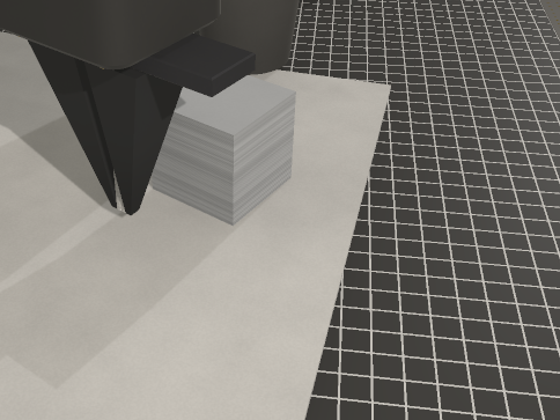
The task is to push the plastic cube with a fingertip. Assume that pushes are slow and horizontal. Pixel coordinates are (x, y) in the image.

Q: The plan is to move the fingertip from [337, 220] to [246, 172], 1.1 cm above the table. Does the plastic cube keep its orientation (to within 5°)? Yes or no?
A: Yes
